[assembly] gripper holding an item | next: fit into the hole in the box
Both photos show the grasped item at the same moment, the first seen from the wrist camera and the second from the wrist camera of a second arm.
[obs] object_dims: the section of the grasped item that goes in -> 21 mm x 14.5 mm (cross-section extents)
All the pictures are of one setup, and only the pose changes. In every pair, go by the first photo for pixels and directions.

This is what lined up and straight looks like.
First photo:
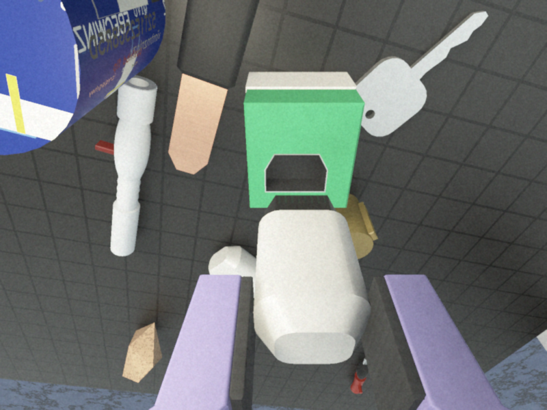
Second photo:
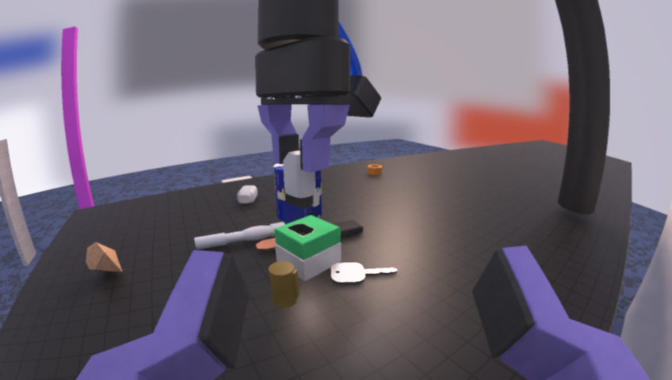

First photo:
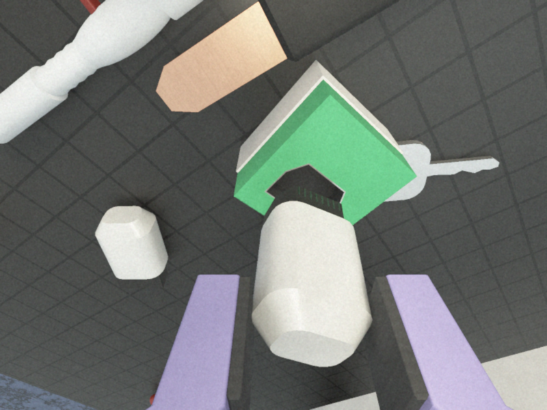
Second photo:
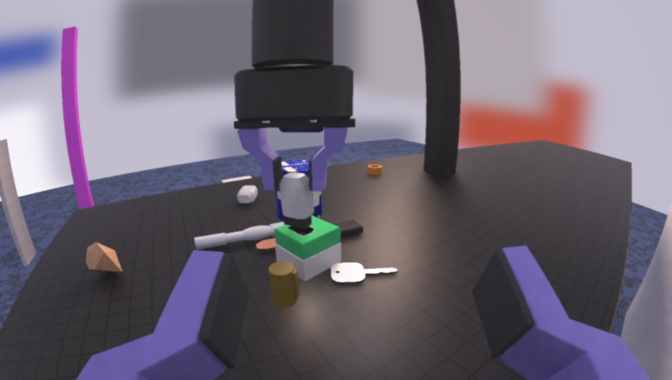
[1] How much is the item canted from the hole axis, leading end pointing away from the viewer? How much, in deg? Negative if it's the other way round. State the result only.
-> -2
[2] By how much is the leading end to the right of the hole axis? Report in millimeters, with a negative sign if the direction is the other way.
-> -1.4
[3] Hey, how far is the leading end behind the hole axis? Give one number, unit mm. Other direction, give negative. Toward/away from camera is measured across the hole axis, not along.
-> 1.4
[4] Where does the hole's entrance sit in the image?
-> (309, 194)
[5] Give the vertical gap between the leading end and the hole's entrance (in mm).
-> 6.1 mm

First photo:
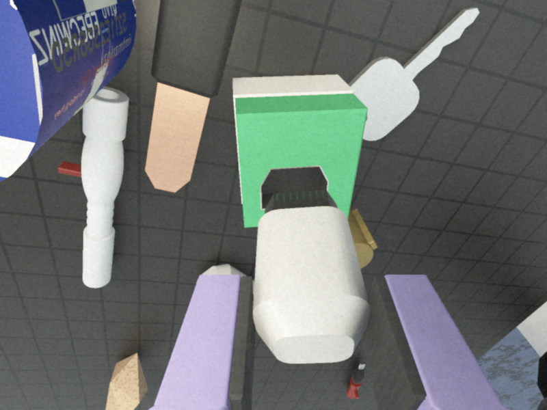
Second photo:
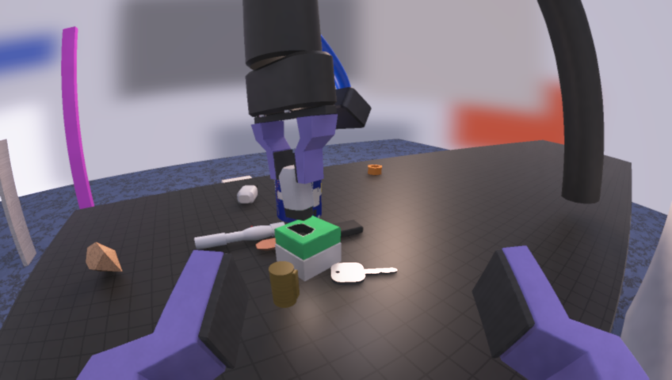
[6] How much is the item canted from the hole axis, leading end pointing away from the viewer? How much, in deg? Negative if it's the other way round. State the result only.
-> -1
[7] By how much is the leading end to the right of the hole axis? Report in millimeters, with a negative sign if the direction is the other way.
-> -0.1
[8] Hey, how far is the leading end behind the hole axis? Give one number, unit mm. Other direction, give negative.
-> 0.0
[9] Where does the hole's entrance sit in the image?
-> (294, 188)
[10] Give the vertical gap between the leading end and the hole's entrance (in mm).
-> 11.7 mm

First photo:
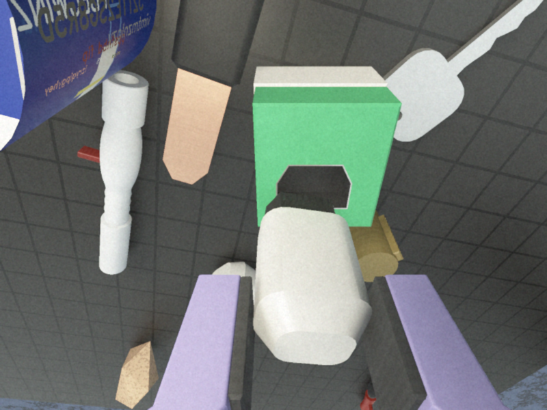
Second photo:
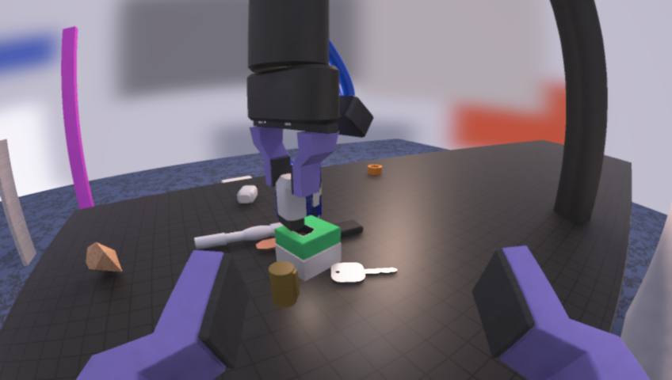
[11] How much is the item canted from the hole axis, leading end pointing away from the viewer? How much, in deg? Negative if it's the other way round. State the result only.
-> 0
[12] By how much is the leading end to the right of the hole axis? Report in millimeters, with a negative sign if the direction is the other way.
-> -4.9
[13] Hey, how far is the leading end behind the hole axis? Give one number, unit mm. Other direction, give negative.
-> 5.4
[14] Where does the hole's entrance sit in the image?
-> (313, 187)
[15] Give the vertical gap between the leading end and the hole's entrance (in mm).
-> 4.8 mm

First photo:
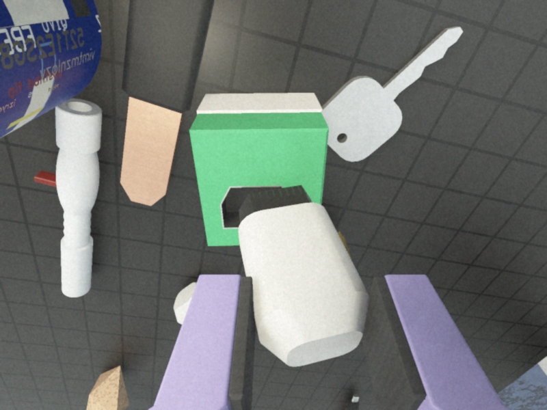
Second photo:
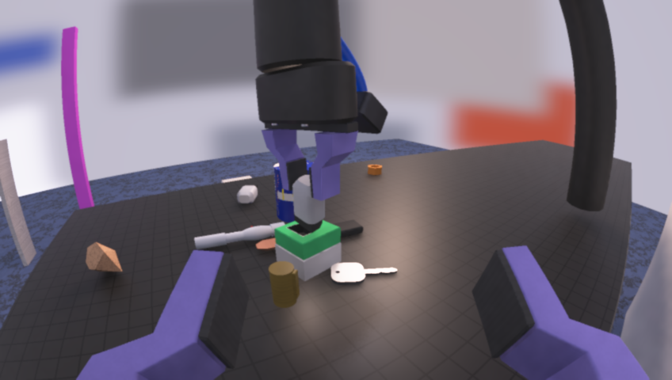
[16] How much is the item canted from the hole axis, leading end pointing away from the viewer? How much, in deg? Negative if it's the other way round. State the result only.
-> -10
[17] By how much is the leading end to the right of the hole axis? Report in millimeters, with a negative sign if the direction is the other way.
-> 5.5
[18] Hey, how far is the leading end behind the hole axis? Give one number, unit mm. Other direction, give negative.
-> -4.2
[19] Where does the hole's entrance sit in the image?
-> (256, 207)
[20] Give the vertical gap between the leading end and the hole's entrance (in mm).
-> 5.9 mm

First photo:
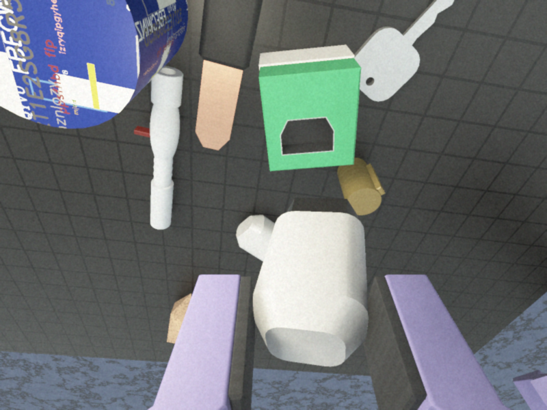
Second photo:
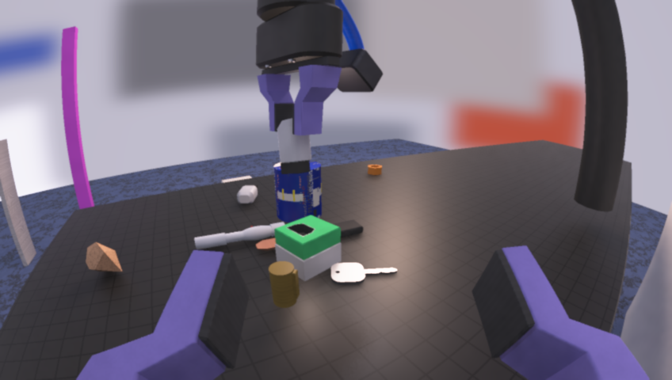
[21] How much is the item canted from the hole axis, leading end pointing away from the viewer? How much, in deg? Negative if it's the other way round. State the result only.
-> 5
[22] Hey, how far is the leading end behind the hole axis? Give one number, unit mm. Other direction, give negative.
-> 2.1
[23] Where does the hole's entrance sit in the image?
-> (307, 136)
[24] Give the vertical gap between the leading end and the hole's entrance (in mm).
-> 48.4 mm
